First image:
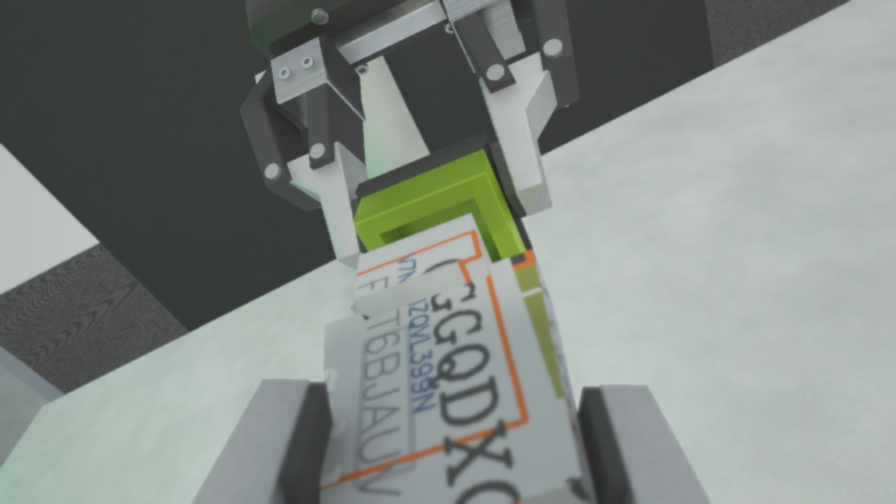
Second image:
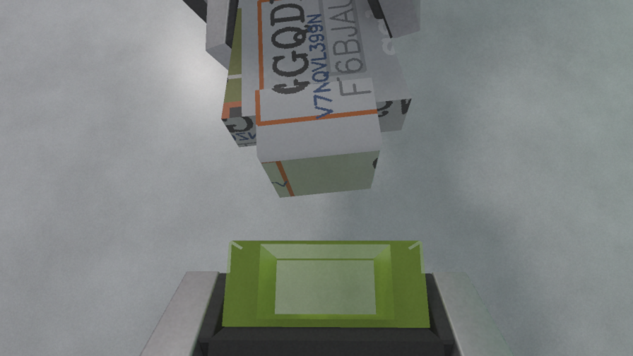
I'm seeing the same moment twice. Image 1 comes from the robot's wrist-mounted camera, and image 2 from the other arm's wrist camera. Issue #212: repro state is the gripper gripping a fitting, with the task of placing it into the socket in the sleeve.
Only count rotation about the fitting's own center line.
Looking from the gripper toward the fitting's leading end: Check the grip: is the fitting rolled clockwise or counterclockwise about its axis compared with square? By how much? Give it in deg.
Counterclockwise, 22°
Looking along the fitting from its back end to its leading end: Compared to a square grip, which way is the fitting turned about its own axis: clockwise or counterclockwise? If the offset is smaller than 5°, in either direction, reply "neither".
Counterclockwise
